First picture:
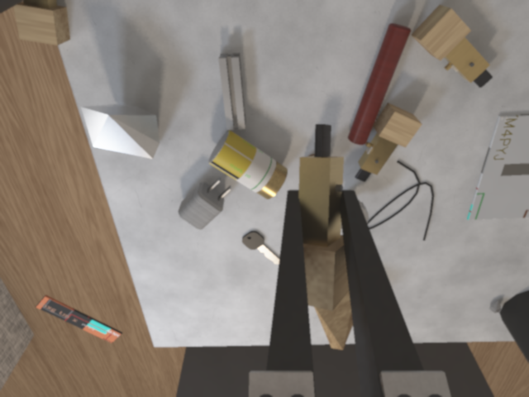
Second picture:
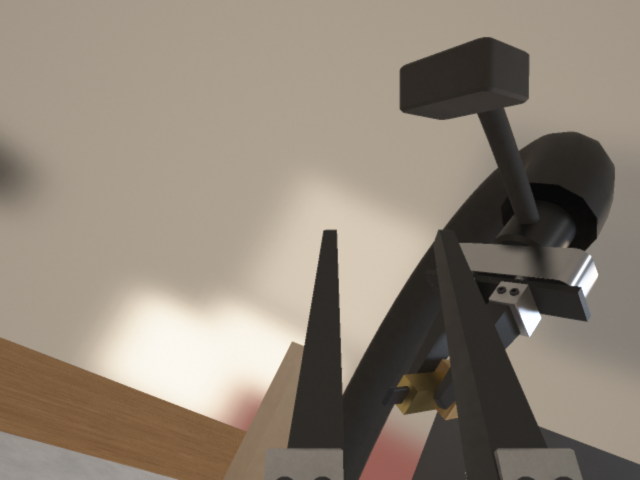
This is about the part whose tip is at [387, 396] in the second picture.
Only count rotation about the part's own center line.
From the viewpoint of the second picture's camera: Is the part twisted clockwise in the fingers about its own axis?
Yes

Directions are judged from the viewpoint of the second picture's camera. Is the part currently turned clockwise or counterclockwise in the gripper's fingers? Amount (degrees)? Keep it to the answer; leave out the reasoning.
Clockwise, 28.4 degrees

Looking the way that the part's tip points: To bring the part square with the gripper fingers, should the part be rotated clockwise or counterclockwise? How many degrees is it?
Clockwise, 28.4 degrees
